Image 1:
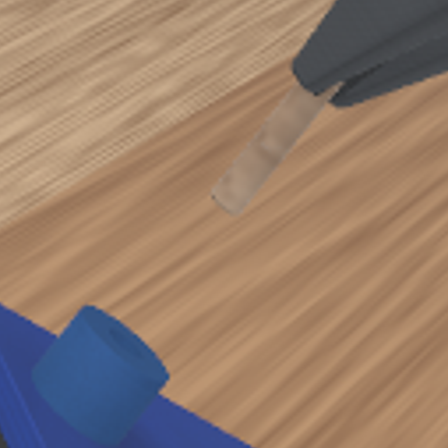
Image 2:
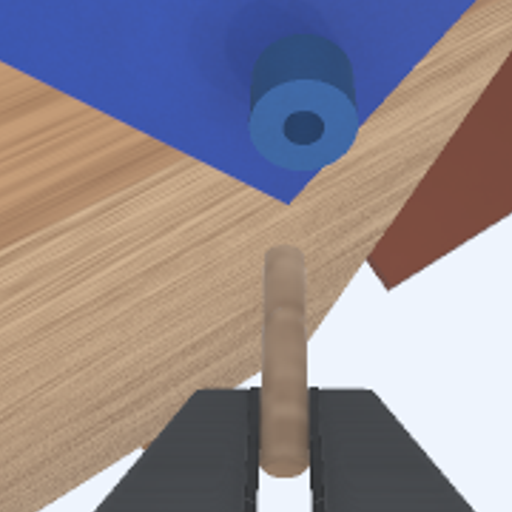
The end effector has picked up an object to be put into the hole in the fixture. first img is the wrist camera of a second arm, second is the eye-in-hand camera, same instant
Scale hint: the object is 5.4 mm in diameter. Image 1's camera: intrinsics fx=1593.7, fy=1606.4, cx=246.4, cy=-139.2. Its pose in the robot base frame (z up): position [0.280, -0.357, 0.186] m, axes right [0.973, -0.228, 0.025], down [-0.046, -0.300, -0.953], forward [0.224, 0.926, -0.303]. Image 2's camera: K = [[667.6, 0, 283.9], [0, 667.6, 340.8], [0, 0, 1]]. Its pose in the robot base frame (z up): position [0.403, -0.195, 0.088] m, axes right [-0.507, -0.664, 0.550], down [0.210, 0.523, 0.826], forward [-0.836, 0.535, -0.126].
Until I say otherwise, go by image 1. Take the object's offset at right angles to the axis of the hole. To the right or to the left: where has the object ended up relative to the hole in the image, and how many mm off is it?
To the left, 1 mm
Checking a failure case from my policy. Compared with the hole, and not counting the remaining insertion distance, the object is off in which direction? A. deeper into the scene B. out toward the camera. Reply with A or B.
A
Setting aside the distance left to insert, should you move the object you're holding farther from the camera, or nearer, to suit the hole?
Nearer
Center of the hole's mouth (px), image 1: (125, 342)
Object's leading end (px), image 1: (222, 206)
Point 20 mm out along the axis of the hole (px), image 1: (212, 232)
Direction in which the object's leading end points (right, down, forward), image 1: [-0.62, 0.78, -0.03]
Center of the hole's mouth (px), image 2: (303, 128)
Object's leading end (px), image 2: (284, 255)
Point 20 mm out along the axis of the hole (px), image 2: (306, 224)
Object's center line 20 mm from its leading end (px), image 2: (284, 385)
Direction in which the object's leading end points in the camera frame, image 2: [0.00, -0.82, 0.57]
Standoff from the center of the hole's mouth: 23 mm
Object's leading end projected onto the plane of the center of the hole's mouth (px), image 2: (284, 140)
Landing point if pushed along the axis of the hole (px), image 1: (122, 333)
